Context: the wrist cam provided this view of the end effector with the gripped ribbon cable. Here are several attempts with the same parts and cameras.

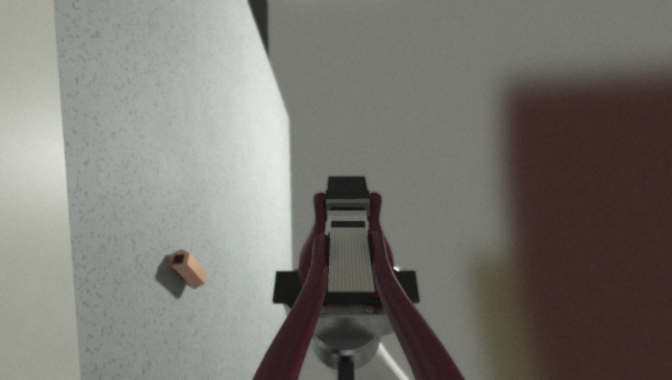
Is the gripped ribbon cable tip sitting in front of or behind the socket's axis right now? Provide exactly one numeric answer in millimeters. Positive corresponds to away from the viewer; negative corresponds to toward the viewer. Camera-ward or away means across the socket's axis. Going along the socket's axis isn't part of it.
+0.2

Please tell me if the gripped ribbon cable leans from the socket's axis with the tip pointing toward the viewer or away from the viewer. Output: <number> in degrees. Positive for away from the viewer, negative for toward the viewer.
0

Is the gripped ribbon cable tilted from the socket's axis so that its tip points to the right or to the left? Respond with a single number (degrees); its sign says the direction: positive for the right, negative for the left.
0

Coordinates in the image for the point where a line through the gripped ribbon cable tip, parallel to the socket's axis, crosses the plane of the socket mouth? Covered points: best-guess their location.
(347, 210)

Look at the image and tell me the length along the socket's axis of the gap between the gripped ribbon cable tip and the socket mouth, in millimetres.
8.1 mm

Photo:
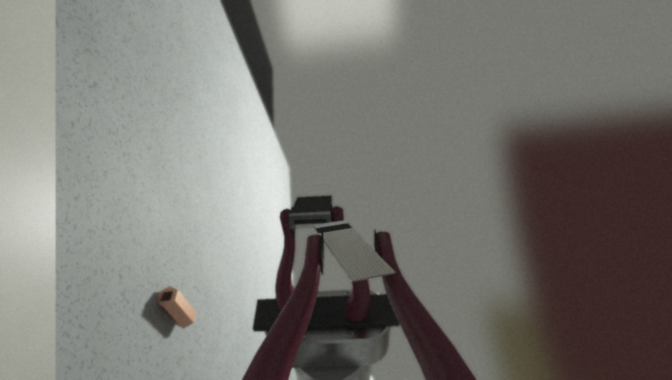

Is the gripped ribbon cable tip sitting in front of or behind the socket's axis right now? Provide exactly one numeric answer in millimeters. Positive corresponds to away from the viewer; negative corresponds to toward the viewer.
-6.8

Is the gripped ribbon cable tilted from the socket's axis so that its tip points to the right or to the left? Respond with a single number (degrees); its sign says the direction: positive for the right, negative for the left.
-17

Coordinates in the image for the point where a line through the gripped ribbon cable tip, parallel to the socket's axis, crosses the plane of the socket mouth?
(330, 212)

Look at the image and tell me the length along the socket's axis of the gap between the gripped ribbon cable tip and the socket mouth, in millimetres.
16.9 mm

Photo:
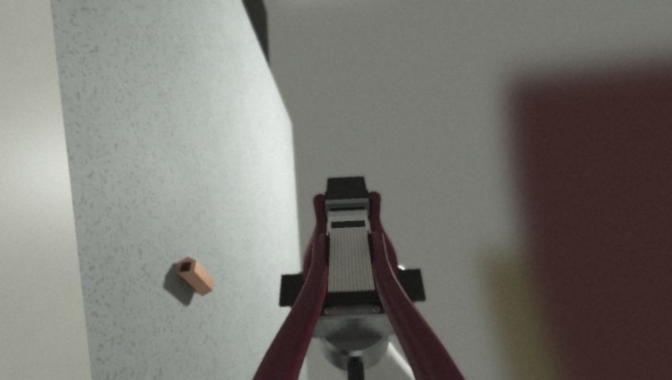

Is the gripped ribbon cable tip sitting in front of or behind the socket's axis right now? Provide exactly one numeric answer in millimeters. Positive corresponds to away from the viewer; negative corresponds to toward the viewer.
0.0

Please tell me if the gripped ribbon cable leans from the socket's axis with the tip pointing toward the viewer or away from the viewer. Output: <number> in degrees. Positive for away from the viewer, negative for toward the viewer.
0

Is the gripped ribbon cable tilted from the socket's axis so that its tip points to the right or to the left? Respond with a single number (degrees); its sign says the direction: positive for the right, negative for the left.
0

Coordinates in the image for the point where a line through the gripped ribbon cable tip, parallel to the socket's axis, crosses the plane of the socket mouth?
(347, 209)

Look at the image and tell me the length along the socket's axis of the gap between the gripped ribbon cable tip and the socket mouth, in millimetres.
8.9 mm

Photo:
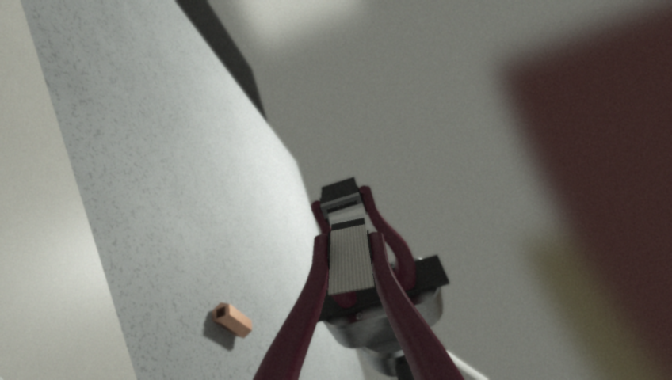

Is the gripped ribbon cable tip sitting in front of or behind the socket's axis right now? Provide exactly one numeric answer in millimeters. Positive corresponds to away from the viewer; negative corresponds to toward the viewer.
-2.2

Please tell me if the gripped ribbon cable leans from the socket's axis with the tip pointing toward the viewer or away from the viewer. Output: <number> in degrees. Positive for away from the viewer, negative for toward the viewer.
-5

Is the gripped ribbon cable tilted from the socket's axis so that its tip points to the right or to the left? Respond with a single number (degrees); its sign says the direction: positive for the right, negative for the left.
+3

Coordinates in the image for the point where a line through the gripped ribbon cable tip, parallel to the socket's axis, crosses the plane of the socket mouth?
(345, 202)

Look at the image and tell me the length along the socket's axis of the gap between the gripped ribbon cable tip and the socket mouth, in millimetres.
21.4 mm

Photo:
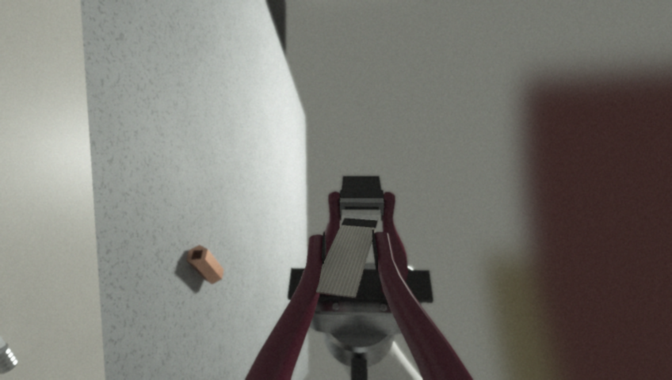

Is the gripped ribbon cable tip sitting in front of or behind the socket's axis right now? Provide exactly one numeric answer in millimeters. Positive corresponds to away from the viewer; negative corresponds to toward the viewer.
-1.9

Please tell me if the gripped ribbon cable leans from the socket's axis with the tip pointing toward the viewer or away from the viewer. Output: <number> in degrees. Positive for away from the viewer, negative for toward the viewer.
-3

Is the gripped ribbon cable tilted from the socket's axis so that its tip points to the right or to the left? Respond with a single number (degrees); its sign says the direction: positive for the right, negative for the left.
+12

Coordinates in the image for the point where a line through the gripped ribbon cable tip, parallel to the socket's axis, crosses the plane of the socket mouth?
(362, 205)

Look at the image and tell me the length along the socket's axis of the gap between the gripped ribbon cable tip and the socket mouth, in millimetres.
11.1 mm

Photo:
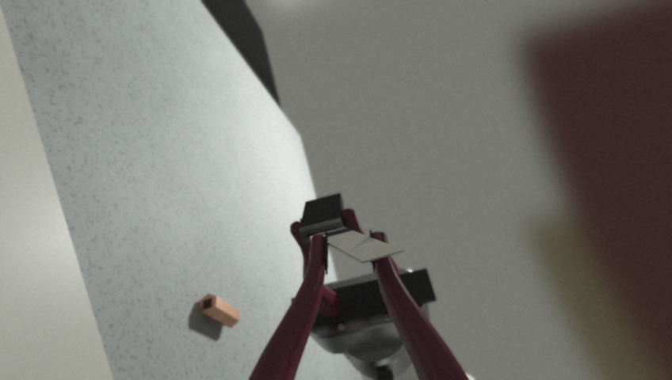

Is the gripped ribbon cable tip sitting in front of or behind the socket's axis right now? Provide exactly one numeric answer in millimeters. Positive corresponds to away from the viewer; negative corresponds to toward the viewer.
-5.4

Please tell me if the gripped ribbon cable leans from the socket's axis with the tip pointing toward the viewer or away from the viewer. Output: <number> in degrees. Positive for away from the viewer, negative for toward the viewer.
+21

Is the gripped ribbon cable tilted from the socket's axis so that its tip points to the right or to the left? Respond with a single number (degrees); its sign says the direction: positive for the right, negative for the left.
-20

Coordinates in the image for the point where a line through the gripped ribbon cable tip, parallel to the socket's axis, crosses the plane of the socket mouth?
(329, 224)

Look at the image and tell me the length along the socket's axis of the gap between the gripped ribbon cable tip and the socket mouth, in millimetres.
7.5 mm

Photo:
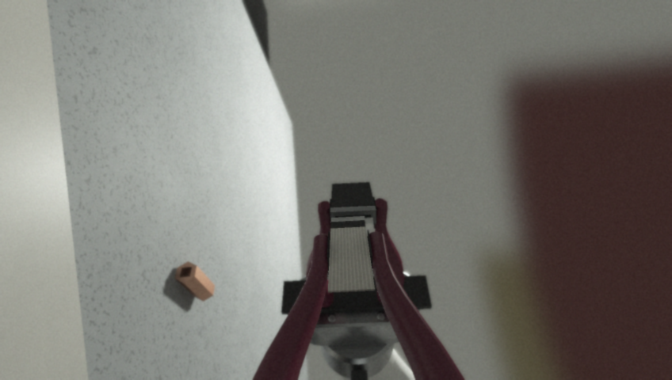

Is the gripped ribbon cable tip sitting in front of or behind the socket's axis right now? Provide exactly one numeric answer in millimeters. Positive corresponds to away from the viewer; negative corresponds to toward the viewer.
-1.2

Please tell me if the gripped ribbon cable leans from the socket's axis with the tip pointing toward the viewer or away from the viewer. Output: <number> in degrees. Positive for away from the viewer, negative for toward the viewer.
0

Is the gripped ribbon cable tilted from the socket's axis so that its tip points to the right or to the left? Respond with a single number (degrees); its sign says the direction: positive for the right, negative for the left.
0

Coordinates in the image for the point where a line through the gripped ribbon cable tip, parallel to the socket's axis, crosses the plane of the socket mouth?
(347, 215)

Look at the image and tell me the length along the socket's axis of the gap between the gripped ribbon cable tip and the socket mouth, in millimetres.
2.1 mm

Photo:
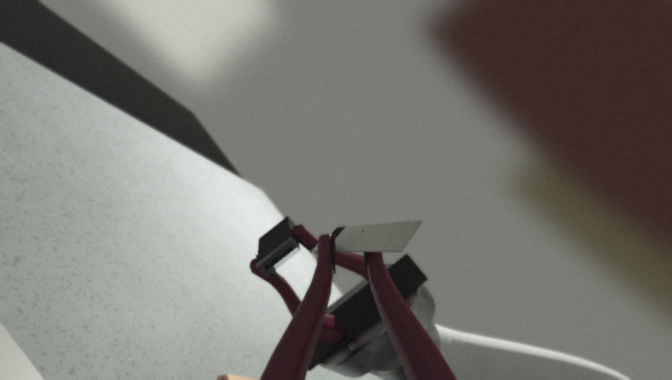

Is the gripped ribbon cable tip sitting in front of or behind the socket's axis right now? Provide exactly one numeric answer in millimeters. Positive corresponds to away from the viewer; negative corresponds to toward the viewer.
-8.6

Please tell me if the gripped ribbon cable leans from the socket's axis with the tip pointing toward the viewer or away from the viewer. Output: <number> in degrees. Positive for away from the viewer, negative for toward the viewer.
+17

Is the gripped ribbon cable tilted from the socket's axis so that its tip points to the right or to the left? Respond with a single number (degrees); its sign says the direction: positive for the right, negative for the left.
-30

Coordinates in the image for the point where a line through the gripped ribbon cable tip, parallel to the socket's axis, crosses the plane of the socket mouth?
(320, 233)

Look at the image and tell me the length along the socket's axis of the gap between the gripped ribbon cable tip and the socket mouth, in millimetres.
8.1 mm
